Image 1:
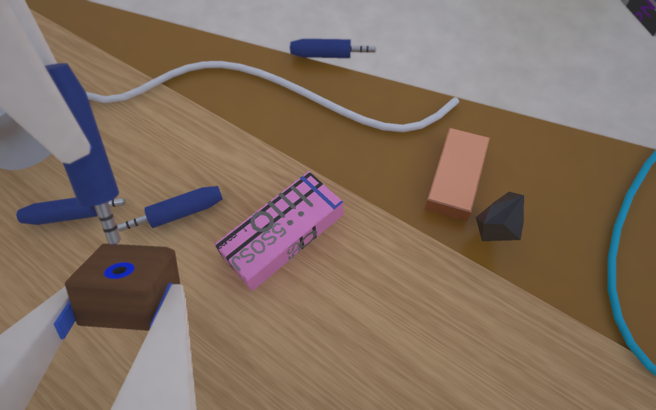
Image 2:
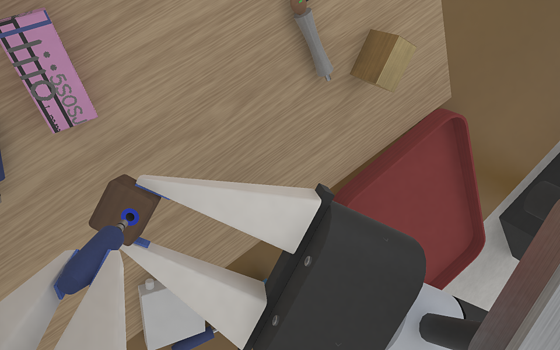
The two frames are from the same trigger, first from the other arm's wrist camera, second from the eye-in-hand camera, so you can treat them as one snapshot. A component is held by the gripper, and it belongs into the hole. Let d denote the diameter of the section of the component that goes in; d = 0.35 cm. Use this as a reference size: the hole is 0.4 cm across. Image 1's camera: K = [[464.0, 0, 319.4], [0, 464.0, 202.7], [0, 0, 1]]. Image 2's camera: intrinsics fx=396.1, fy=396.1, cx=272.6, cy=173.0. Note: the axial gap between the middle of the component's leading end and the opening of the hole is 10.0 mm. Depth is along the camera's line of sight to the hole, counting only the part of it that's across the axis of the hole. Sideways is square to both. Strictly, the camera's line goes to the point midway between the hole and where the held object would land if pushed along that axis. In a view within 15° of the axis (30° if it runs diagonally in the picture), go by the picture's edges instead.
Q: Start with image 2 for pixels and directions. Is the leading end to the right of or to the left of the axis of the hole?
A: Right

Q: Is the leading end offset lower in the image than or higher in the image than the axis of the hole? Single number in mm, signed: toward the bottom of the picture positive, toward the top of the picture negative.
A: -0.6

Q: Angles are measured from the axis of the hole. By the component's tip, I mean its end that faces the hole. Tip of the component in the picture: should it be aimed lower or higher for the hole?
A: lower

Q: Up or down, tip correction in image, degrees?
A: Down 6°

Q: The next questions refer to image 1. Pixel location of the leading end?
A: [115, 242]

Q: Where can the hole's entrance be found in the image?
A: [119, 270]

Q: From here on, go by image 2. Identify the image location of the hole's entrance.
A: [130, 217]

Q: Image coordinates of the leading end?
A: [124, 222]

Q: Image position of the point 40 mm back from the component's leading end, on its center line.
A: [79, 272]

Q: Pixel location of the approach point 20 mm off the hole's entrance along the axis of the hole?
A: [112, 232]

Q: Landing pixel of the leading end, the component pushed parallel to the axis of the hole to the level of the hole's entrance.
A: [132, 215]

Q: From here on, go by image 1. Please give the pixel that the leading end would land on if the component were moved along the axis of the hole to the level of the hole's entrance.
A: [121, 272]

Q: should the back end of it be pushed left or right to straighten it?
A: right

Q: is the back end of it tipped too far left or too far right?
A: left
